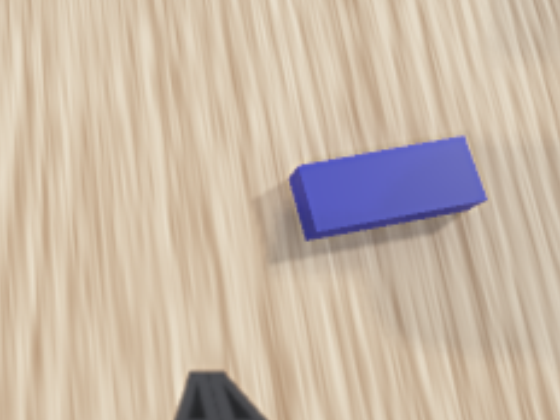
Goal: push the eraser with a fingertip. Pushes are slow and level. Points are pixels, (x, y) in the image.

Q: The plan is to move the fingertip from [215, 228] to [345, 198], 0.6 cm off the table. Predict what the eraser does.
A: It slides along with almost no turn.
